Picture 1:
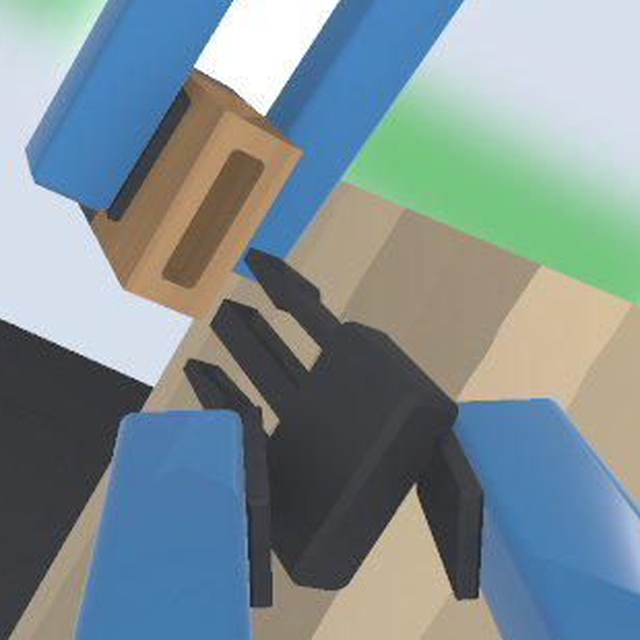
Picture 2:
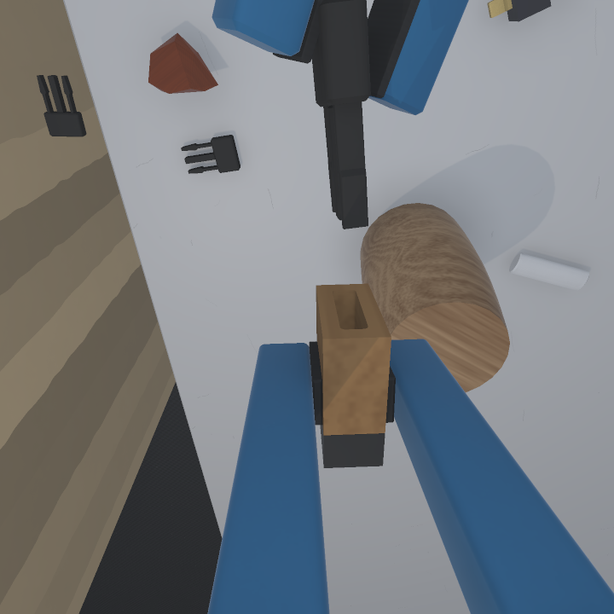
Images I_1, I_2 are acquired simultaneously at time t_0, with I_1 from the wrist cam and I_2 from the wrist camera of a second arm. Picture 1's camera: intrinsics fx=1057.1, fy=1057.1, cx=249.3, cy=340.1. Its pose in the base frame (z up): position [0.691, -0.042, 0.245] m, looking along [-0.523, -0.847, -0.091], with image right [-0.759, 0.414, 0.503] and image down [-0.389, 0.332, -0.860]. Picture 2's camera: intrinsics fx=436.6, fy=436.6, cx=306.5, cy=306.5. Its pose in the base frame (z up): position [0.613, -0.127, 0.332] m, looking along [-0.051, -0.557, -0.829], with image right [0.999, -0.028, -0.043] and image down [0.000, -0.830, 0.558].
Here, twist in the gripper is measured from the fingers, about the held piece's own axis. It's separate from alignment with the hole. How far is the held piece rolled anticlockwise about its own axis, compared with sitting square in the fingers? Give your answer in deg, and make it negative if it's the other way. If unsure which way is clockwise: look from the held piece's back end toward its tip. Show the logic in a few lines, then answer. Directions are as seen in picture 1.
Across its tip, its midline runs from (197, 375) to (266, 253)
Square in the fingers, that would run from (233, 374) to (229, 251)
So it's rolled about 32° clockwise
Final answer: -32
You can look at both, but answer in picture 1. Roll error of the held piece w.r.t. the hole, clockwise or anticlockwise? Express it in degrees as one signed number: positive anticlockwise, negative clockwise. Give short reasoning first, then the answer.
Across its tip, its midline runs from (197, 375) to (266, 253)
Matched to the hole, that would run from (195, 374) to (268, 254)
So it's rolled about 2° anticlockwise
Final answer: 2
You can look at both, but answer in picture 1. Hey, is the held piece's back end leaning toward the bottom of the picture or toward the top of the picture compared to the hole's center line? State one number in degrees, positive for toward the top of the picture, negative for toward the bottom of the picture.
-3
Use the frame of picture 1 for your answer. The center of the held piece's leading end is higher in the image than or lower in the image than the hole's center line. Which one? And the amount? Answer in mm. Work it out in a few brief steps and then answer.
Tip at (231, 315), hole at (212, 221)
Gap along the axis ≈ 20.5 mm
Pushed straight in, it lands at (190, 254)
Its miss has a component of 30.5 px toward the bottom of the picture
Scale that way ≈ 5.99 px/mm
Offset = 30.5 / 5.99 = 5.1 mm
Final answer: Lower, 5.1 mm
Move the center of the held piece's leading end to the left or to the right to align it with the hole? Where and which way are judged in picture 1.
Right
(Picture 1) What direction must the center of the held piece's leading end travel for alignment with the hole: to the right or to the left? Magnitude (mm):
Right, 3.7 mm
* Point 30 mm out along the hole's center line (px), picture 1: (281, 309)
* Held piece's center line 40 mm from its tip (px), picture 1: (371, 492)
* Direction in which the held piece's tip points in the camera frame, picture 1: [-0.39, -0.50, 0.77]
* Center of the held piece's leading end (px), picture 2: (348, 217)
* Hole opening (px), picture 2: (348, 307)
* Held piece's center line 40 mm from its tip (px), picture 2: (334, 19)
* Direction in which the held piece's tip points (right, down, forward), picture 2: [0.11, 0.91, 0.41]
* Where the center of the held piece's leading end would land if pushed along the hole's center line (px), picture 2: (347, 297)
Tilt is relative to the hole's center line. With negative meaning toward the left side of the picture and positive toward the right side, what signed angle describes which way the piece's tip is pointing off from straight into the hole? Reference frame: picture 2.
+5°
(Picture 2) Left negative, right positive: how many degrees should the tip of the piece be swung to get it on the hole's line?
-5°
